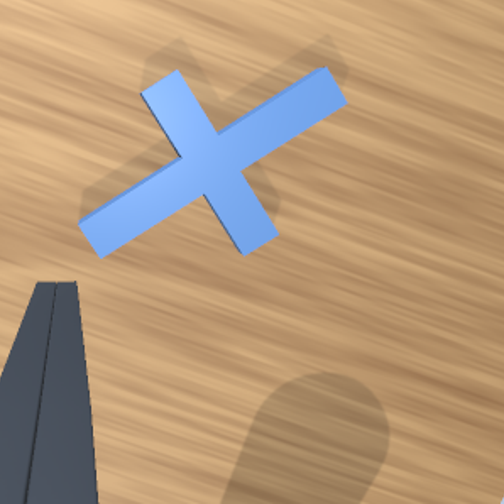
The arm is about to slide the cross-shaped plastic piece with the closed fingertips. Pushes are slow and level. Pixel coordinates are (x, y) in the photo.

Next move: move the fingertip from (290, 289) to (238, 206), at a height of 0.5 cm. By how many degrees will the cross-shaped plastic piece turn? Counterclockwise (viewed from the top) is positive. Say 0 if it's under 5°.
0
